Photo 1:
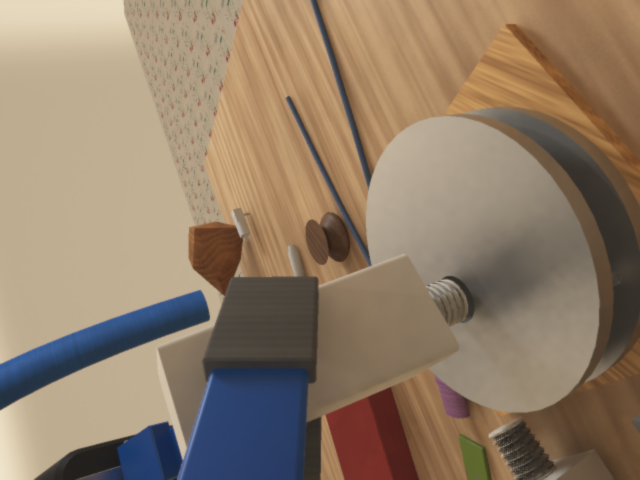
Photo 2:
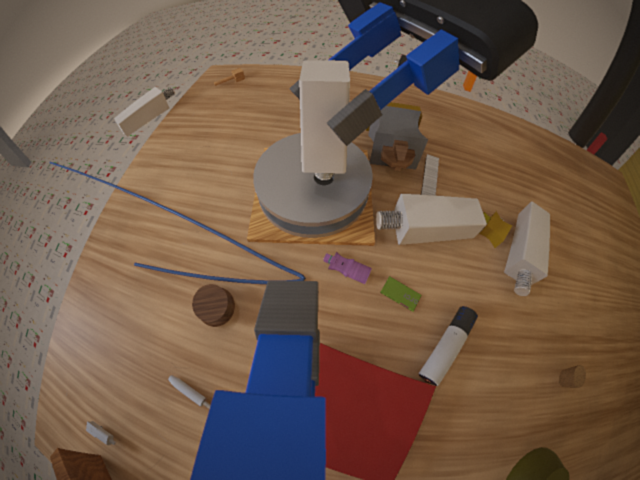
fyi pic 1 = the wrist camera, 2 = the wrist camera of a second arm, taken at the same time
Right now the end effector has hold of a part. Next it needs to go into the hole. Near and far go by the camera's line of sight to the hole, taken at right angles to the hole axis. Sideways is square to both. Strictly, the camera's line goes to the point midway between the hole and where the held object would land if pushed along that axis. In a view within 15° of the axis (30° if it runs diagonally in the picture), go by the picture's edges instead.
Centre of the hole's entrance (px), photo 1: [455, 299]
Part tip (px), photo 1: [452, 300]
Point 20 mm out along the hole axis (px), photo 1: [411, 317]
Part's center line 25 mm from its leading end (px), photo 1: [395, 323]
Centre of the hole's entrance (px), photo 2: [323, 177]
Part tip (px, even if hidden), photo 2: [324, 173]
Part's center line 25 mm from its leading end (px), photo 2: [324, 152]
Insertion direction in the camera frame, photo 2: [0.00, 0.44, 0.90]
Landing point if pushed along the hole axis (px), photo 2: [324, 175]
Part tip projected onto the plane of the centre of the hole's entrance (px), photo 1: [458, 297]

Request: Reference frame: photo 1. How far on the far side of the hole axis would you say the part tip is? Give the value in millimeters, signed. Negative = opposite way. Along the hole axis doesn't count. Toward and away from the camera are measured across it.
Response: -1.9

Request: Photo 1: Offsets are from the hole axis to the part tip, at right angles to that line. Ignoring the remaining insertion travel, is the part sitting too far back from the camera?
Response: No.

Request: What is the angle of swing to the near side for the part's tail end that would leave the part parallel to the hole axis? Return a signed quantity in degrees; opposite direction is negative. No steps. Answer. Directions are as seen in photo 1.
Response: -1
